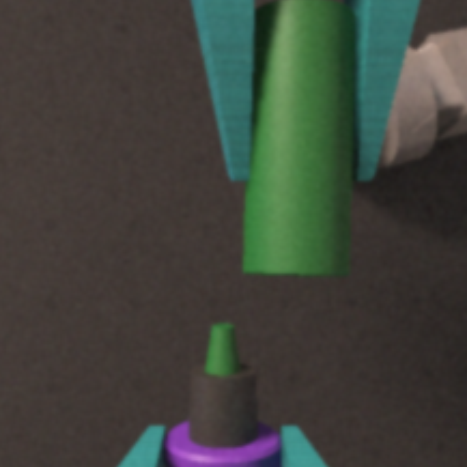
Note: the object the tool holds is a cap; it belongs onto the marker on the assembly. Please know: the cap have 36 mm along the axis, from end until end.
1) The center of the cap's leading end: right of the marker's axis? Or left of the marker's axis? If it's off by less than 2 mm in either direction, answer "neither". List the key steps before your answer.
Leading end at (295, 275), marker at (223, 326)
Gap along the axis ≈ 8.1 mm
Pushed straight on, it lands at (295, 332)
Its miss has a component of 72.3 px right
Scale that way ≈ 6.95 px/mm
Offset = 72.3 / 6.95 = 10.4 mm
=> Right
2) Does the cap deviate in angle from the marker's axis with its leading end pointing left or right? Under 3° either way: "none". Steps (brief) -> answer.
Leading end at (295, 275)
30 mm back along its center line: (301, 61)
If it were straight, that would be at (298, 55)
The difference has a component of 4.4 px right
At about 7.29 px/mm, that's 4.4 / 7.29 = 0.6 mm
Its back end leans asin(0.6 / 30) = 1° that way, so its leading end points left
=> none
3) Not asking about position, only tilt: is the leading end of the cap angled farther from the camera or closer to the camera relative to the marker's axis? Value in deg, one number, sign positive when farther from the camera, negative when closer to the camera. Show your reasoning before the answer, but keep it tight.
If it were straight, the cap would be seen about 83° from end-on
It's seen about 89° from end-on
Its back end leans 89 - 83 = 6° farther from the camera, so its leading end points closer to the camera
=> -6
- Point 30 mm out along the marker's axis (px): (222, 119)
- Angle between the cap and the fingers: 6°
